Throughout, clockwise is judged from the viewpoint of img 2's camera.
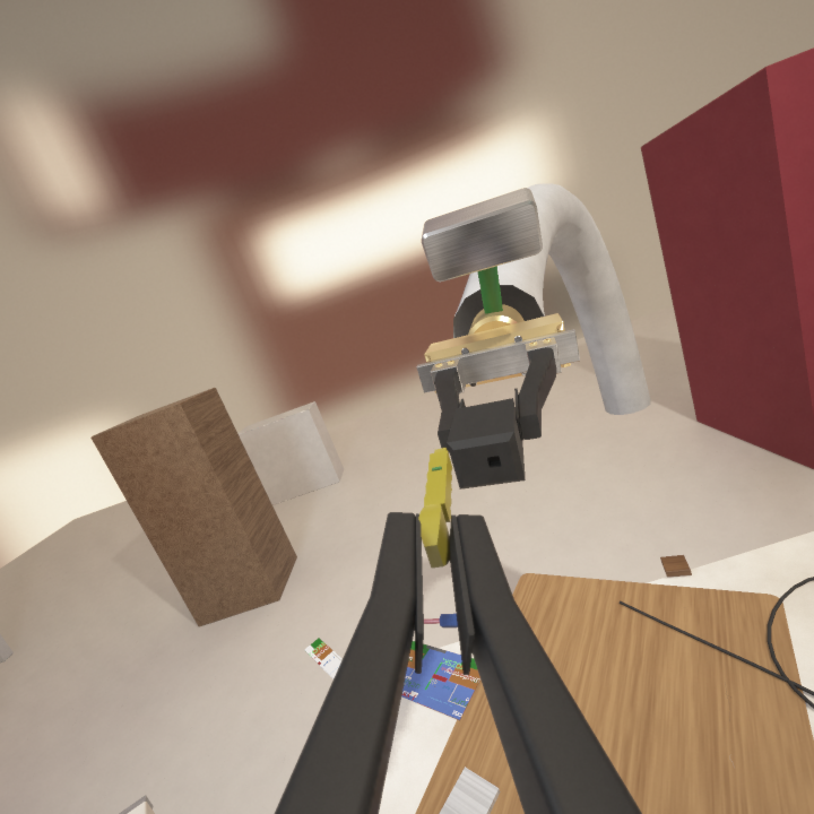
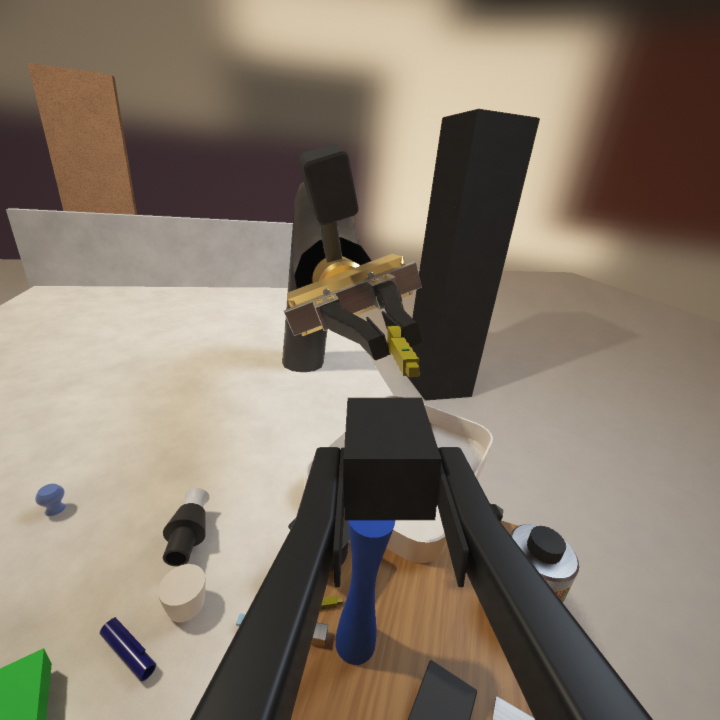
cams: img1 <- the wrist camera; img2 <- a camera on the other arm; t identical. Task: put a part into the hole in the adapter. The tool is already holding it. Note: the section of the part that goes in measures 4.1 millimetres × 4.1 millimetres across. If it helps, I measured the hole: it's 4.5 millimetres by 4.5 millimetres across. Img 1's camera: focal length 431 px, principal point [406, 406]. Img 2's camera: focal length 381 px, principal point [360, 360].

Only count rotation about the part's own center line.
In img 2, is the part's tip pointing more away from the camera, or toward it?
toward
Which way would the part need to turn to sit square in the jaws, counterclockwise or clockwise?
counterclockwise
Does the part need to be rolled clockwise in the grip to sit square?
no
